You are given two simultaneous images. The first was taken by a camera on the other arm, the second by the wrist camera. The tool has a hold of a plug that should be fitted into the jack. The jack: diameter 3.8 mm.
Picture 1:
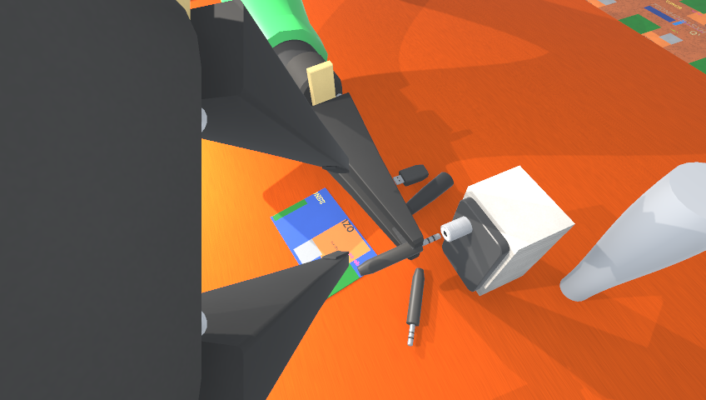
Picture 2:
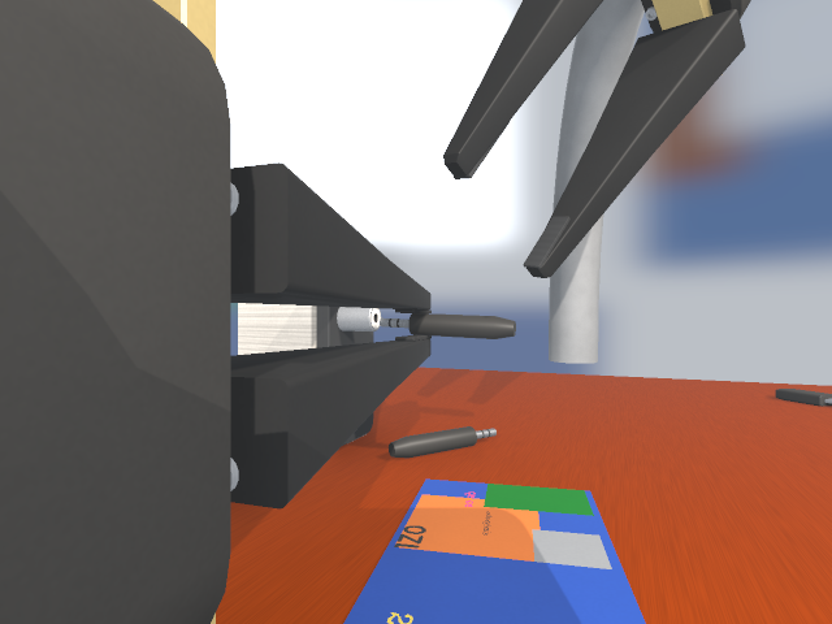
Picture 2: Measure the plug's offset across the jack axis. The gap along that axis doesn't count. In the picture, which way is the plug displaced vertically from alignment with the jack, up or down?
Down
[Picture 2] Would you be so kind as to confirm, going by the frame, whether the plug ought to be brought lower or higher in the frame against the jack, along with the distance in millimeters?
Higher, 1.7 mm
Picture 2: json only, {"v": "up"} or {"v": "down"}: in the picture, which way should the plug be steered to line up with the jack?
{"v": "up"}
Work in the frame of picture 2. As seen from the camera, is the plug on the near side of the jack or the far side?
near
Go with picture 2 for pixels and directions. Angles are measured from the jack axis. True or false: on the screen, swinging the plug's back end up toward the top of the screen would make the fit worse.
False
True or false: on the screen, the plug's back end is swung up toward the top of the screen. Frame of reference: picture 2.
False
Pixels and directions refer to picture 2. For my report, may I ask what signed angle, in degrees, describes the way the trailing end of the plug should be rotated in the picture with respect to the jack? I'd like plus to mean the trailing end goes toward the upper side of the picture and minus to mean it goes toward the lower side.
+2°
